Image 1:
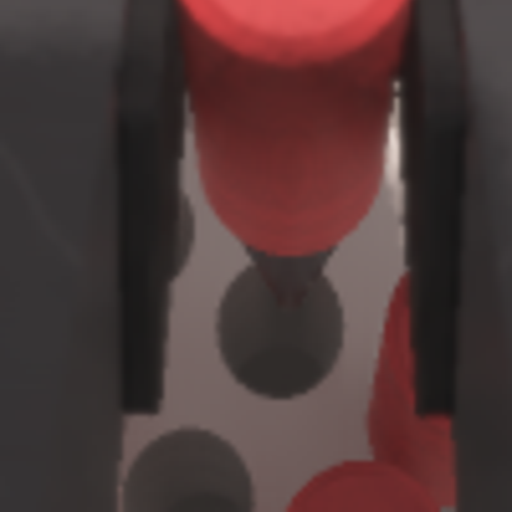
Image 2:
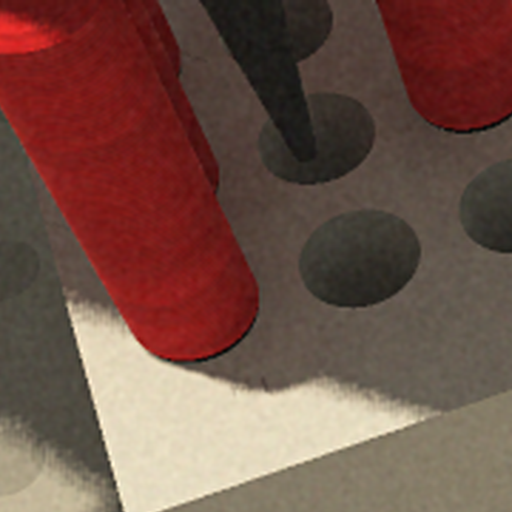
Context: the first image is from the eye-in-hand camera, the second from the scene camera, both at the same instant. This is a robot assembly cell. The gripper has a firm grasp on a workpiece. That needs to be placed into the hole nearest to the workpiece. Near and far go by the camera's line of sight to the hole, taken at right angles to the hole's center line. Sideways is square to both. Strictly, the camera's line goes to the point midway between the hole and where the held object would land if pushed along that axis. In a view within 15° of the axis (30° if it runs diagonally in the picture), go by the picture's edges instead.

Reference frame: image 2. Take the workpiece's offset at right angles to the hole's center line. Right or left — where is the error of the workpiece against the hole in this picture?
Left
